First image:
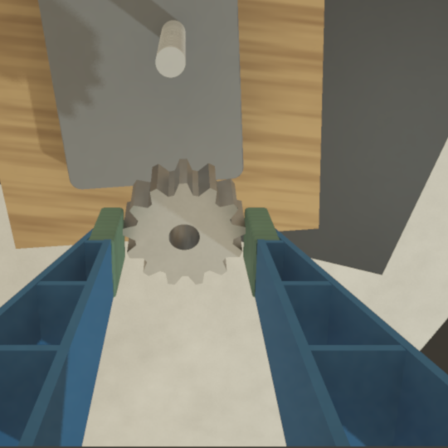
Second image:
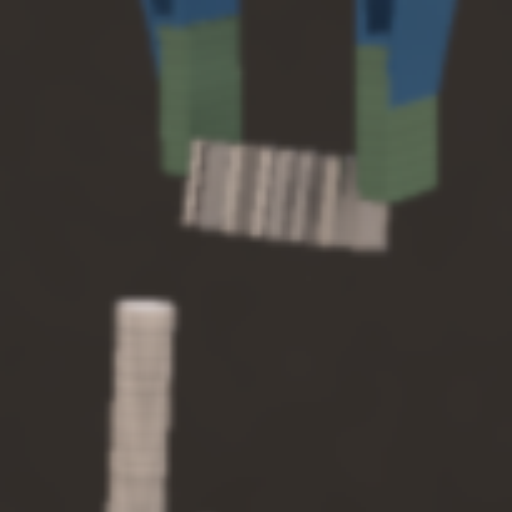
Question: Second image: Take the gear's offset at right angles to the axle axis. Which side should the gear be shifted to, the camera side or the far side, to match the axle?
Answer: The camera side, 35.3 mm.
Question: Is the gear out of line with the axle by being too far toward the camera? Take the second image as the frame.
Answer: No
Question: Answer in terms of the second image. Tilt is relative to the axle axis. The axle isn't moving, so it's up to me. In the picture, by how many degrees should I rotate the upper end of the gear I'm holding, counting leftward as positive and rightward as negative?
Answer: 4°
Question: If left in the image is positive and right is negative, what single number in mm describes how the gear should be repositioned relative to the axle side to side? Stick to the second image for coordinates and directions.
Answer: +21.2 mm
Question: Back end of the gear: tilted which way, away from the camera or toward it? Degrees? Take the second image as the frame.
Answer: Away from the camera, 6°
